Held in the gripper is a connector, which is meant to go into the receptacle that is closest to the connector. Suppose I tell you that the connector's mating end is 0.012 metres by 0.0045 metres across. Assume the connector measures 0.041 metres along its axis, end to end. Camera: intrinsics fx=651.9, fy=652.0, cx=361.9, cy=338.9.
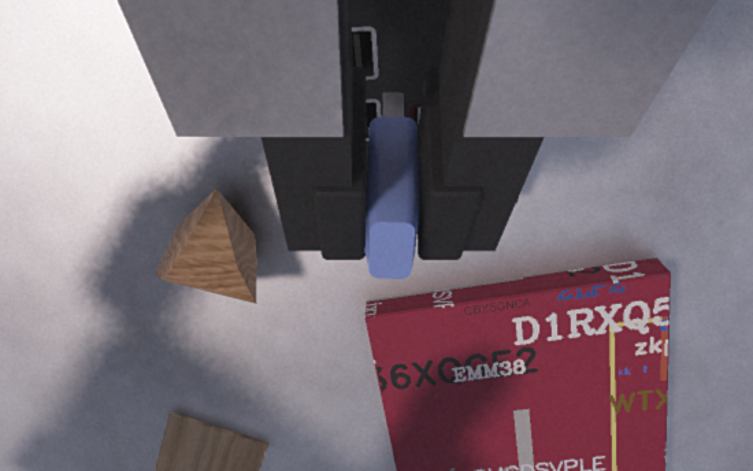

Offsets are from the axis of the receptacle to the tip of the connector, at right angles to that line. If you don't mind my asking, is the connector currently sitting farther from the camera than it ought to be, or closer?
closer
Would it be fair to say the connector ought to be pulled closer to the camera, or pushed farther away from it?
pushed
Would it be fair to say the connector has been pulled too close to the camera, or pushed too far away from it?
pulled
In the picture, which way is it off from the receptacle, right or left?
right
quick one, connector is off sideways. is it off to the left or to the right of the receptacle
to the right
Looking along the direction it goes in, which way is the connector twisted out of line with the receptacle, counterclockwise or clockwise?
It's twisted 4° clockwise out of line.
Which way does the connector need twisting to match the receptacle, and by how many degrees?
Counterclockwise, 4°
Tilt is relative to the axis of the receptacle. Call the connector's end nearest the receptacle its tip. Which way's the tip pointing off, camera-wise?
Away from the camera.
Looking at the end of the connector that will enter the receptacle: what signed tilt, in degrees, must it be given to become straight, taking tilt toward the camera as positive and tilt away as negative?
15°
